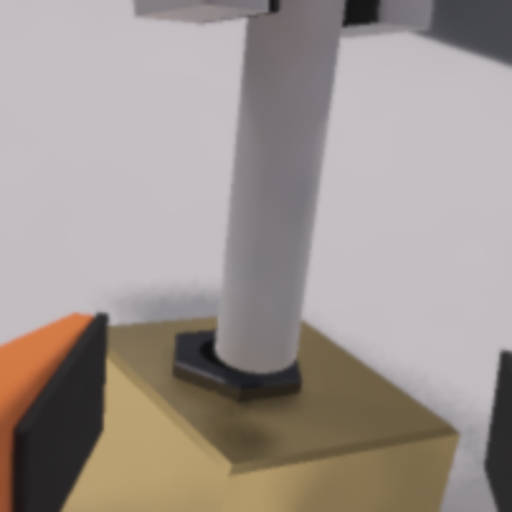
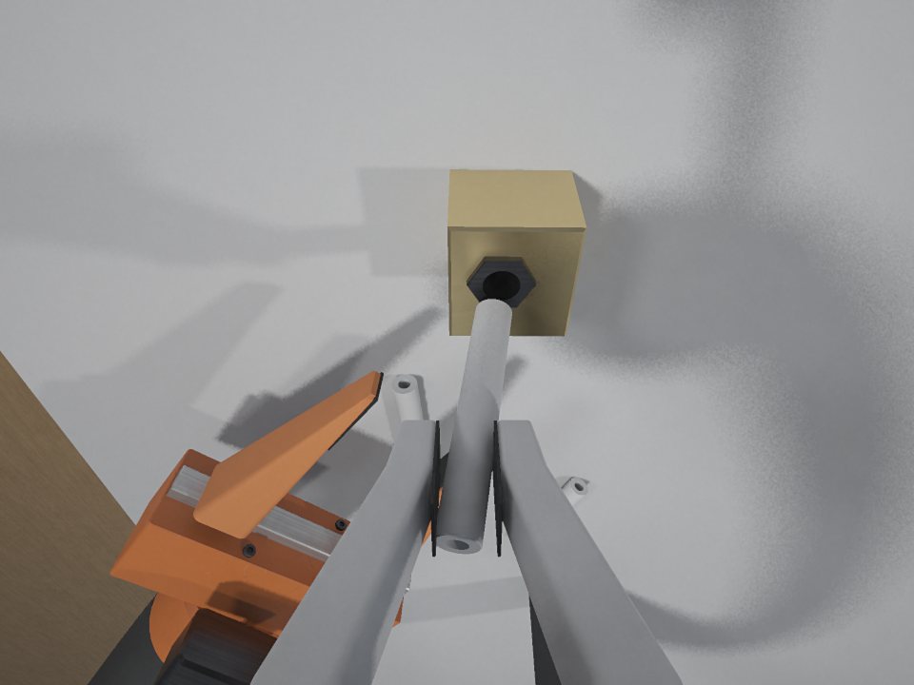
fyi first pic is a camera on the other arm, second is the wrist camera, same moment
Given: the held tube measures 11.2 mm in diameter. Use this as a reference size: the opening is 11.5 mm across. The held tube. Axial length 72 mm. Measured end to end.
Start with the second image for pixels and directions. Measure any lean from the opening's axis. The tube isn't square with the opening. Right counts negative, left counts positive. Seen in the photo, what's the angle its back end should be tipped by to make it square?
-9°

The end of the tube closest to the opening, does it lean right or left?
It leans right.

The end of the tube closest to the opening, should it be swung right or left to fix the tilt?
It should be swung left.

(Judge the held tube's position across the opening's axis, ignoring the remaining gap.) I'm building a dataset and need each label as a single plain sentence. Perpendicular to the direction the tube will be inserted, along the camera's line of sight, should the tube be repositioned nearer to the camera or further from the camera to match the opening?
It should be repositioned nearer to the camera.

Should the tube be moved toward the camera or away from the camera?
toward the camera

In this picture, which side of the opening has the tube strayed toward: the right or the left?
It has strayed toward the left.

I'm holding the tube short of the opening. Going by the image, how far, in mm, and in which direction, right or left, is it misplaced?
3 mm, left

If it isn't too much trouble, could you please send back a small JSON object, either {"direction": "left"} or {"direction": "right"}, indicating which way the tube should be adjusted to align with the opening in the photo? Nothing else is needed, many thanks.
{"direction": "right"}

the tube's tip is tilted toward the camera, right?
yes
